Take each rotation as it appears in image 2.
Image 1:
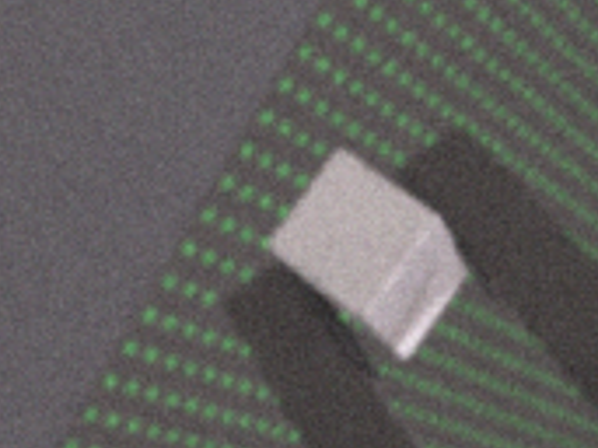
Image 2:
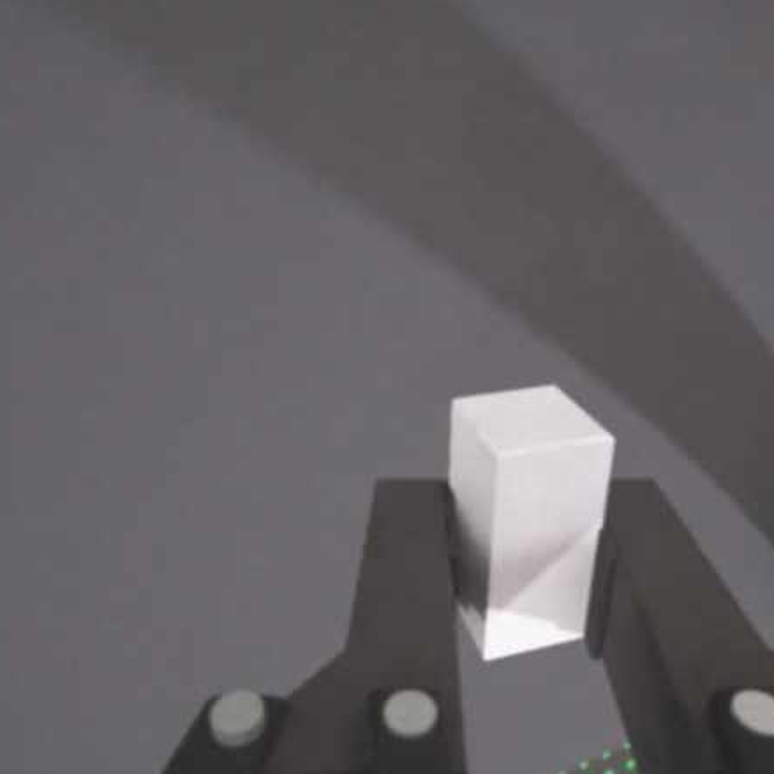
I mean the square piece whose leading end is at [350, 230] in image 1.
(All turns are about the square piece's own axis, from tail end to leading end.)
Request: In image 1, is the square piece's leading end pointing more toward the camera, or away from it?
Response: toward

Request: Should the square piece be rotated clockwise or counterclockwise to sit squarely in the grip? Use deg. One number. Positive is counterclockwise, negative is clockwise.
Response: -17
